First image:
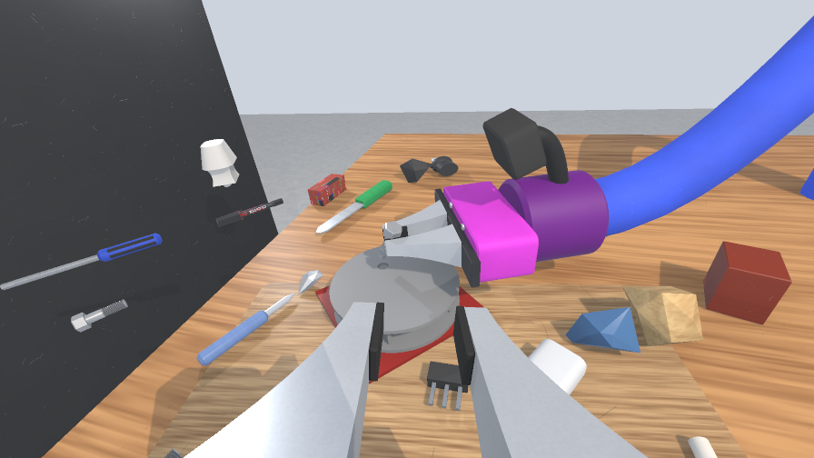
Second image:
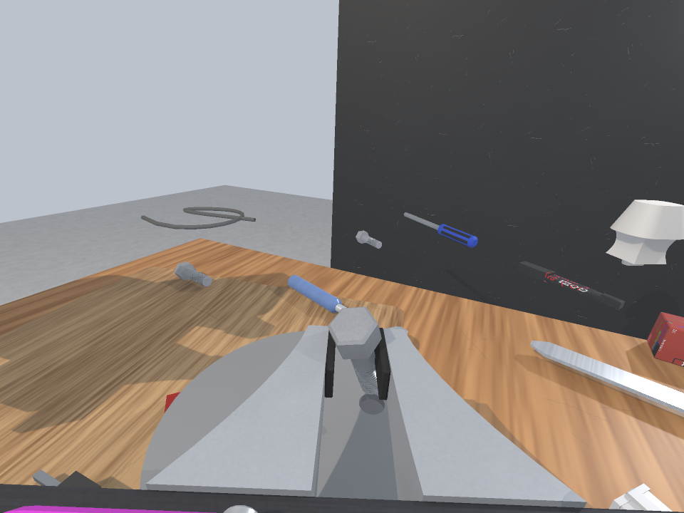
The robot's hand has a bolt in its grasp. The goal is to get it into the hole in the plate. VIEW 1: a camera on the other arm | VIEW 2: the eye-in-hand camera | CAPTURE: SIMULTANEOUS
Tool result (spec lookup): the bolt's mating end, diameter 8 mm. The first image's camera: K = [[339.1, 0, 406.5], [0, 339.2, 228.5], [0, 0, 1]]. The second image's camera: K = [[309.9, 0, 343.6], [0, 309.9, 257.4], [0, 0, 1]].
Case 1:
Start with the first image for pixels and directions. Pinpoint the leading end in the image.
(383, 256)
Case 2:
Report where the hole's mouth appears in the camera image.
(383, 266)
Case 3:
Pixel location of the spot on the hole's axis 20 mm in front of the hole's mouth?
(380, 246)
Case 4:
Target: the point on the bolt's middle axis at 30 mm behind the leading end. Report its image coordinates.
(392, 231)
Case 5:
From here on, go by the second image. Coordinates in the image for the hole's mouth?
(371, 403)
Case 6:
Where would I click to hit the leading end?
(371, 383)
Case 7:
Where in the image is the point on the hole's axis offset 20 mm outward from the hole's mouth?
(376, 359)
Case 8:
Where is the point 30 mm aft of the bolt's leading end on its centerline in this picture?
(355, 333)
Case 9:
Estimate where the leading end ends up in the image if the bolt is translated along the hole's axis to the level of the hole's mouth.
(369, 406)
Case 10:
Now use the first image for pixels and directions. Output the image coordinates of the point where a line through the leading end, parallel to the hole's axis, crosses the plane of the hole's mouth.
(384, 266)
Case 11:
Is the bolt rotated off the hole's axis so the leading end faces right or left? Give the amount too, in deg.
Left, 18°
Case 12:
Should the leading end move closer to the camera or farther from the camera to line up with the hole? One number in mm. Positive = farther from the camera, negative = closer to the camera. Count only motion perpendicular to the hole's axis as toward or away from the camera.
0.9
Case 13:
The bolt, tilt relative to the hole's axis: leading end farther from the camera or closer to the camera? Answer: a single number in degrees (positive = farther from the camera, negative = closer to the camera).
16
